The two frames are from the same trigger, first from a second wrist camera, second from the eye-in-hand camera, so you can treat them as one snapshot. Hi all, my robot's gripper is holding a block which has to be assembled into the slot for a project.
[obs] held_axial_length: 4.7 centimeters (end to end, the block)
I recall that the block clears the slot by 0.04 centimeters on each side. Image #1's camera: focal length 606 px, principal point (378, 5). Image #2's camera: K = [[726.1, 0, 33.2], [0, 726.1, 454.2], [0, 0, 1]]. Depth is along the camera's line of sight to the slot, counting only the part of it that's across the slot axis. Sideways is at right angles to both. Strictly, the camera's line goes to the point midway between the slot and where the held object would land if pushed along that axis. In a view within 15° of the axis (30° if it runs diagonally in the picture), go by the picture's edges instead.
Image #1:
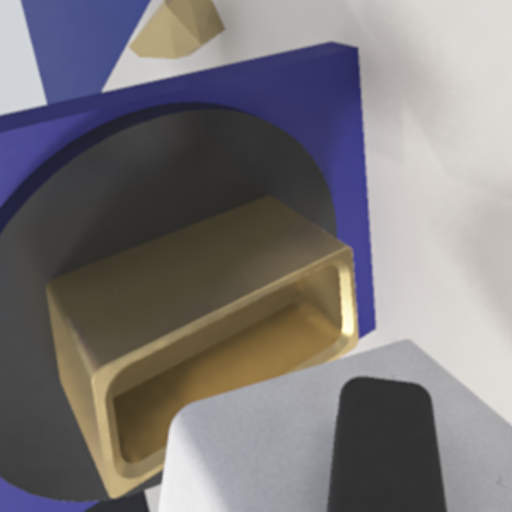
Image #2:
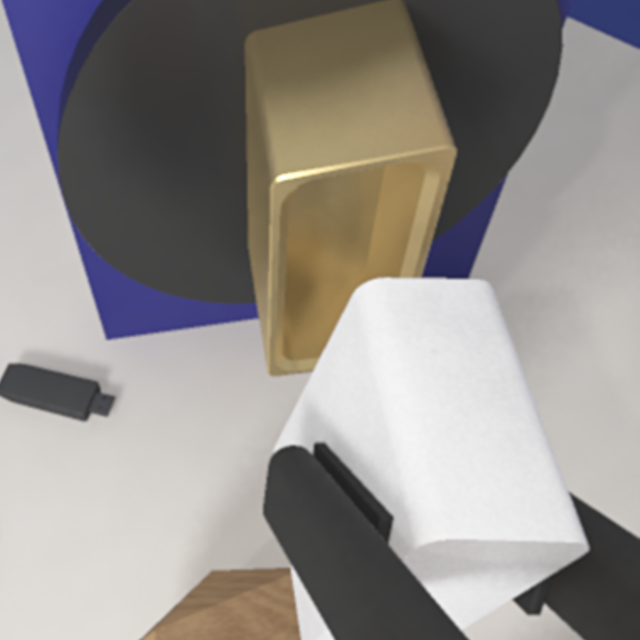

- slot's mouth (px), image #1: (246, 357)
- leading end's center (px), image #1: (304, 419)
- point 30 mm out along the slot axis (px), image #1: (317, 436)
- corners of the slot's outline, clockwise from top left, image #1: (112, 380), (342, 262), (348, 341), (126, 478)
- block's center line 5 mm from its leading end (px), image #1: (316, 435)
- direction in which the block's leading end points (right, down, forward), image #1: [-0.59, -0.10, 0.80]
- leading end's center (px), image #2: (365, 383)
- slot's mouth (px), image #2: (343, 285)
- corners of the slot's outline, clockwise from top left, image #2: (291, 191), (432, 165), (383, 356), (282, 368)
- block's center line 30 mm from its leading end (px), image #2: (397, 520)
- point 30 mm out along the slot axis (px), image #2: (370, 405)
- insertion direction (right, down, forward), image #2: [0.02, -0.89, 0.46]
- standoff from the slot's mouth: 2.47 cm
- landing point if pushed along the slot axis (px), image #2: (343, 286)
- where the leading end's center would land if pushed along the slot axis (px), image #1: (248, 357)

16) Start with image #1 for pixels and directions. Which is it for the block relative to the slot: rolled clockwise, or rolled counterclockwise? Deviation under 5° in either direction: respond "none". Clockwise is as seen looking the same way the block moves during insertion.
clockwise

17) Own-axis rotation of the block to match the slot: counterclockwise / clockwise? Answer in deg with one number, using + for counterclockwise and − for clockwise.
14

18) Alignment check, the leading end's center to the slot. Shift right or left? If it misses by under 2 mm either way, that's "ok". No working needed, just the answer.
ok

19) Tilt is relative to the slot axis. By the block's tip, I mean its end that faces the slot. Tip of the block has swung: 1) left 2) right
2

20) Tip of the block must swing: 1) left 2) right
1
